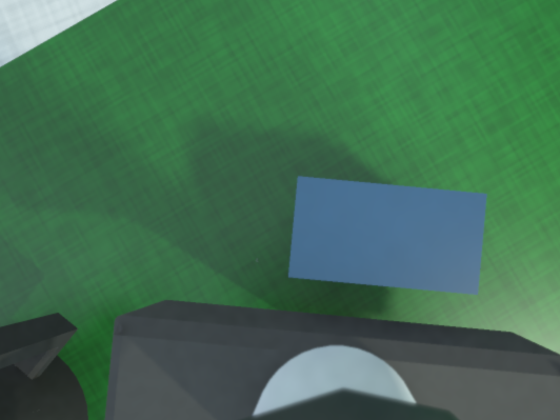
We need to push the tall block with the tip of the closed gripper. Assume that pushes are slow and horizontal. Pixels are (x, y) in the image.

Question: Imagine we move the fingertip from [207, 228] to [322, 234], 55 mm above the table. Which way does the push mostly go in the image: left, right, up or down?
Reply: right

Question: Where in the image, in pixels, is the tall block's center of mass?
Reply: [373, 237]

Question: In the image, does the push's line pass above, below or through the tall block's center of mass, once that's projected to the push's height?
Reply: Through it

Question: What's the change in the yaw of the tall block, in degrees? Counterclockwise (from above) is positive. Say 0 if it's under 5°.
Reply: 0
